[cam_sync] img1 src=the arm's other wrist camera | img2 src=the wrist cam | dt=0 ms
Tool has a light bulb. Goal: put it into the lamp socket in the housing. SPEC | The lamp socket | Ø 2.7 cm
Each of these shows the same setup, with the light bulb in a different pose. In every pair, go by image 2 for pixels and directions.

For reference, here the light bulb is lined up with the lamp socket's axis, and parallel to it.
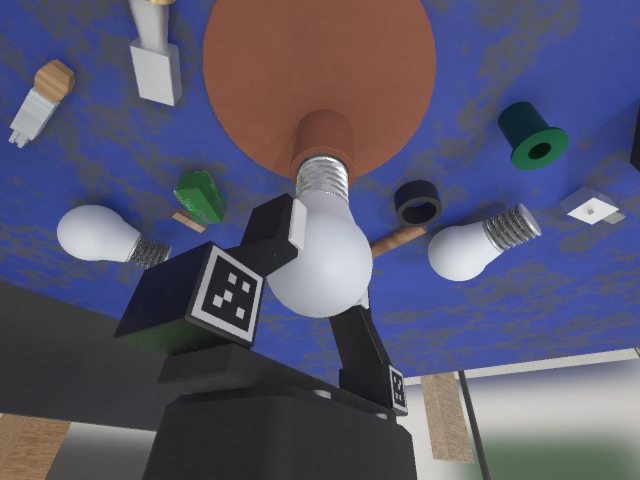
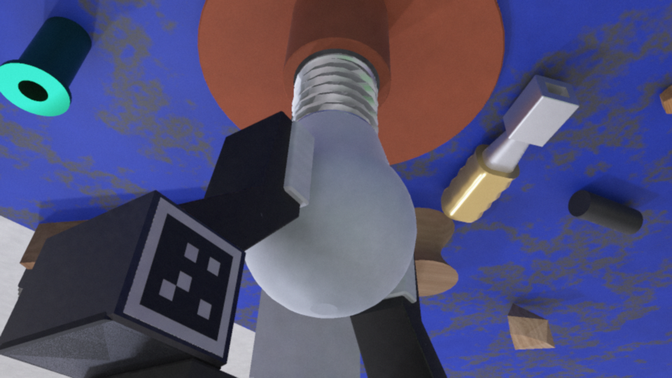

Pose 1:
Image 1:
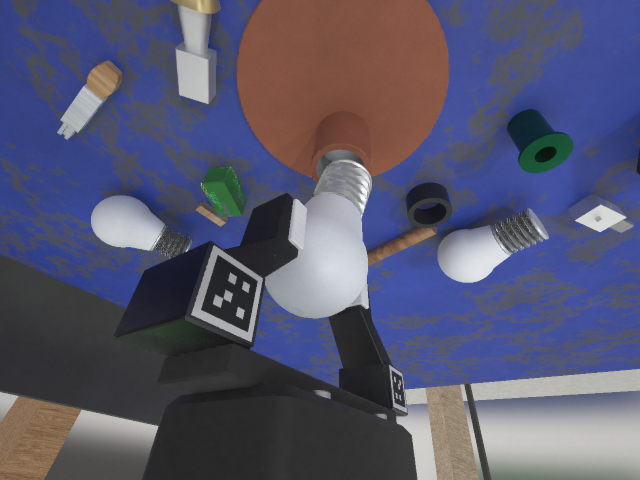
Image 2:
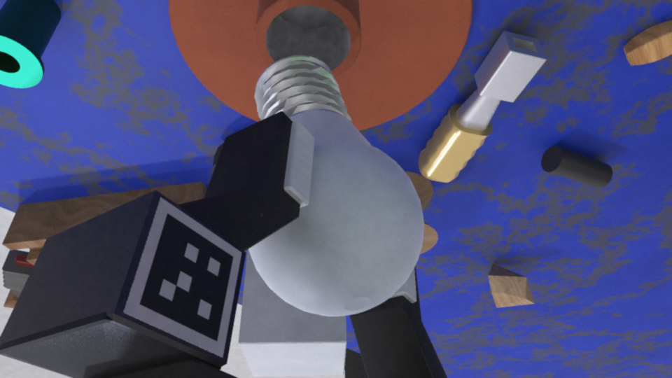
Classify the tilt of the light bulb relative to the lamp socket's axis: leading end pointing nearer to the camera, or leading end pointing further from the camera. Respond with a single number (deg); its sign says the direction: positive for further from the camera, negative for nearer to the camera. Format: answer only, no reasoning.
+4
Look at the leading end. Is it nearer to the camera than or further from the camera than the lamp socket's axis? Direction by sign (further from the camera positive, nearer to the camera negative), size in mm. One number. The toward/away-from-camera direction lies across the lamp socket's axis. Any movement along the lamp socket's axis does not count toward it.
+6
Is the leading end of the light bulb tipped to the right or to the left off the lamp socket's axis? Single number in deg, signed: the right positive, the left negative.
-12
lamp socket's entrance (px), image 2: (308, 43)

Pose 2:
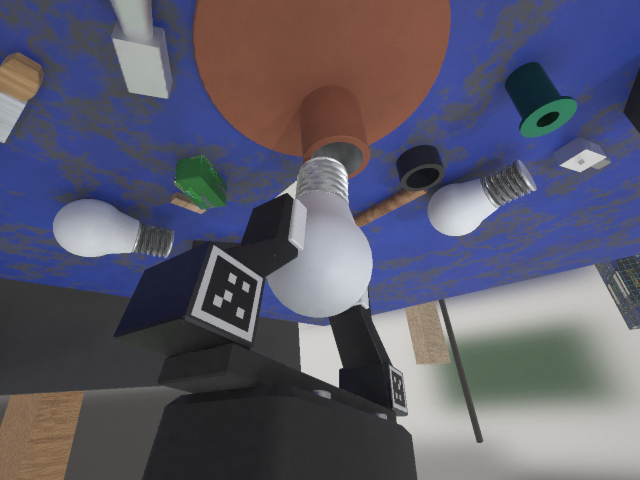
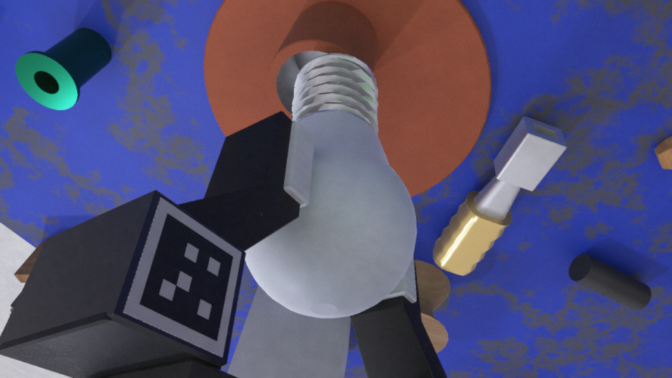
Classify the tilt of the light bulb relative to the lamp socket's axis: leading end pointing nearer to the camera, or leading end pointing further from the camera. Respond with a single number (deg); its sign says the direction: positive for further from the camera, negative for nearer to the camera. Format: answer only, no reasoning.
-9
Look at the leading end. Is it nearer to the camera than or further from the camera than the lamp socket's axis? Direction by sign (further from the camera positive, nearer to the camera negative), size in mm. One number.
-7
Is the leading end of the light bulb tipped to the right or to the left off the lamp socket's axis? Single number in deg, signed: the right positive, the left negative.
-10
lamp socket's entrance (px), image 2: (316, 89)

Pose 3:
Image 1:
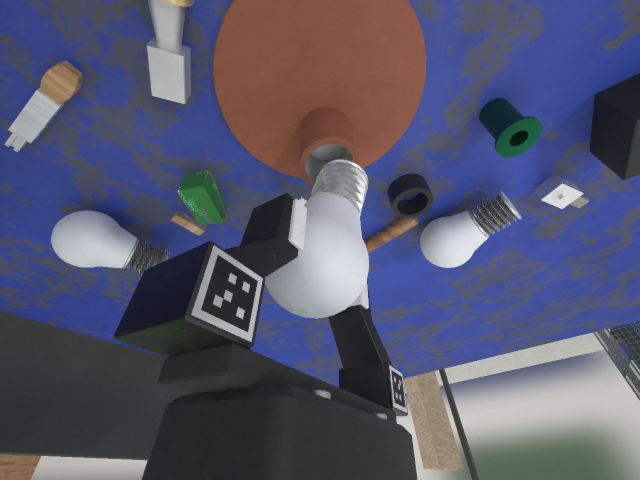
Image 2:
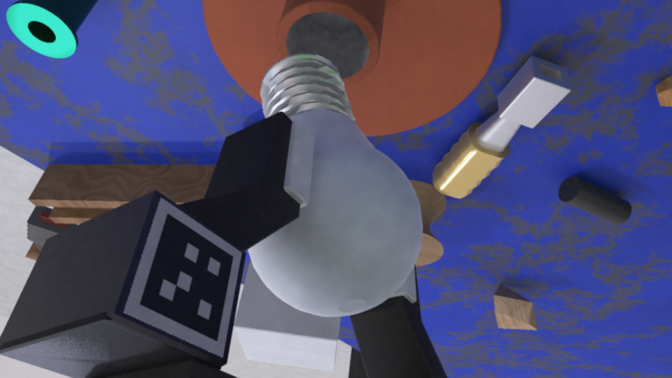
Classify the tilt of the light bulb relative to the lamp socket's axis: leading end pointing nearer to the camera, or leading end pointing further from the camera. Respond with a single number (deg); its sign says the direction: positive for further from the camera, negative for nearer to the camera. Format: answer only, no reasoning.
+7
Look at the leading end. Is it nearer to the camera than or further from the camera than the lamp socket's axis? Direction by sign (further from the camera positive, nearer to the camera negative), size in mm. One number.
+4
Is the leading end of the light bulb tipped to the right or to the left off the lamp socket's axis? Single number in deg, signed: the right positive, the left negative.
-17
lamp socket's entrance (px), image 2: (327, 48)

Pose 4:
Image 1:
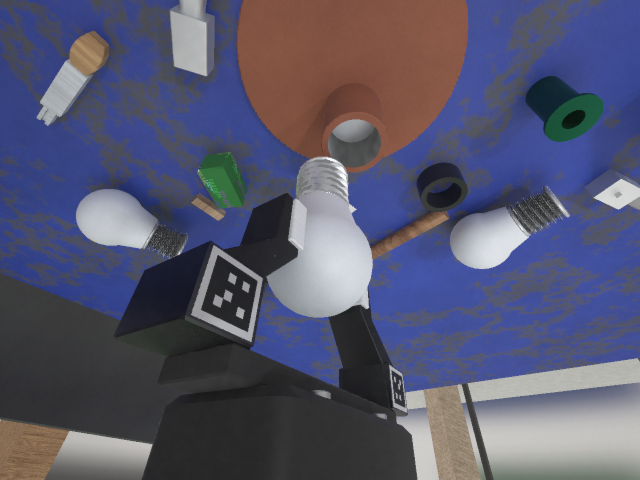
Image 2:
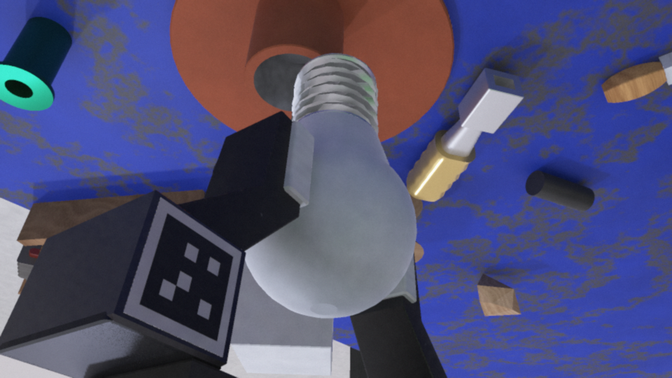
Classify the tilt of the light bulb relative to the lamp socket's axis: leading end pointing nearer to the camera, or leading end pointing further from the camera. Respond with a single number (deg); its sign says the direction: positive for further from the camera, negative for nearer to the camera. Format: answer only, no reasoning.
+4
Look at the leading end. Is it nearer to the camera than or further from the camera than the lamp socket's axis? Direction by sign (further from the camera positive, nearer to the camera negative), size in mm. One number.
-13
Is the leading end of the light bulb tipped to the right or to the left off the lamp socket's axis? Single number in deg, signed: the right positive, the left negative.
+1
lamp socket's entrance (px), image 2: (292, 84)

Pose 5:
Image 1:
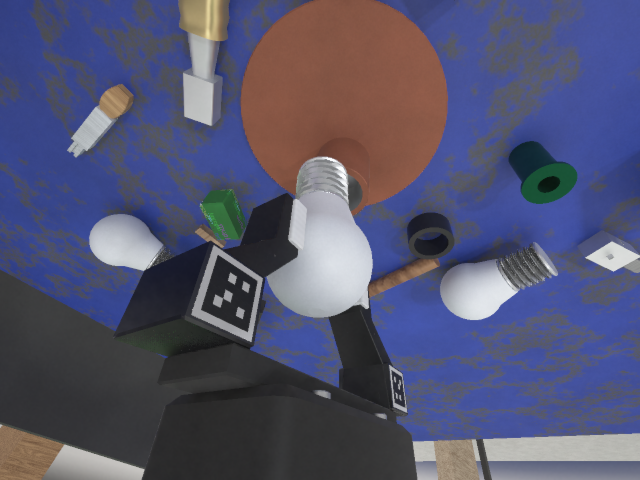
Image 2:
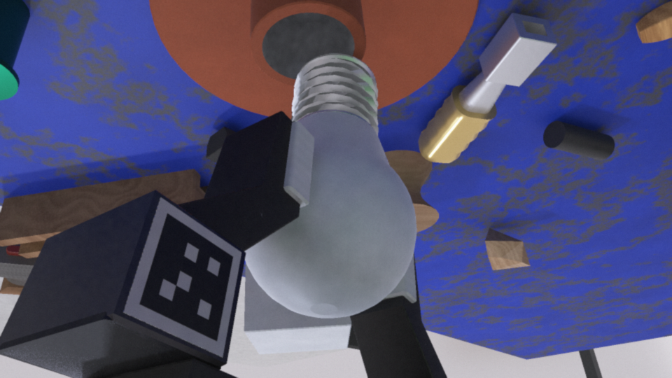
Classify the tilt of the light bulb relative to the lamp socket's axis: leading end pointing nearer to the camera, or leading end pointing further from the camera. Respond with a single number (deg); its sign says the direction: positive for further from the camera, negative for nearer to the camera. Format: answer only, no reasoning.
+9
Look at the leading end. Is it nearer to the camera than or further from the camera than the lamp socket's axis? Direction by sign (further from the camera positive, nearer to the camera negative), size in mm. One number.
+13
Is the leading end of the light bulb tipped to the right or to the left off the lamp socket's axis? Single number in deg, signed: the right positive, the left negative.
+6
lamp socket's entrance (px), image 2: (308, 49)
